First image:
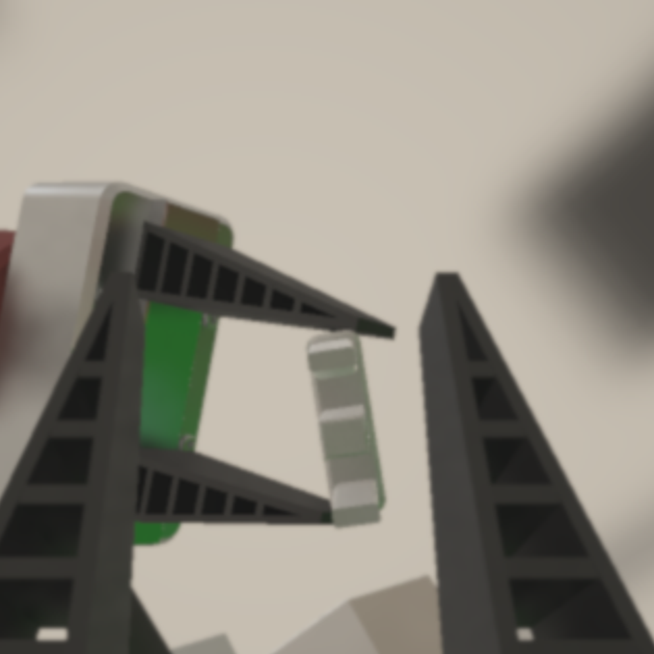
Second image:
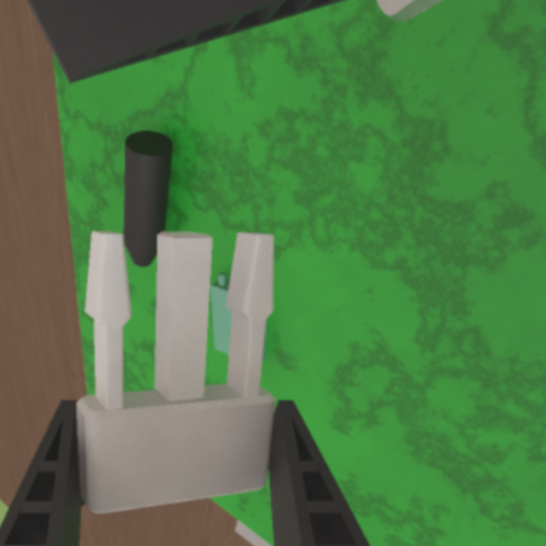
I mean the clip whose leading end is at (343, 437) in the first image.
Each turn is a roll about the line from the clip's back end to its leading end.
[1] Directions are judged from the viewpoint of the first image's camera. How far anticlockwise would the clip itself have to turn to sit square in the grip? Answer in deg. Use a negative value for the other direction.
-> -19.5
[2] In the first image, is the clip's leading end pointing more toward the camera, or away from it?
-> Toward
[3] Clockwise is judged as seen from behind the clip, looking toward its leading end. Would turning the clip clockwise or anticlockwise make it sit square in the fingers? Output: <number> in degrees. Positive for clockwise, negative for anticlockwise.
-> -19.5
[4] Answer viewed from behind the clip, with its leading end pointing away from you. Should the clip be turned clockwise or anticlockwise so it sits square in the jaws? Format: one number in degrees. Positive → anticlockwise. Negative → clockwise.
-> 19.5
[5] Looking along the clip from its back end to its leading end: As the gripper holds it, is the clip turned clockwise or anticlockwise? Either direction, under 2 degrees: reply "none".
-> Clockwise
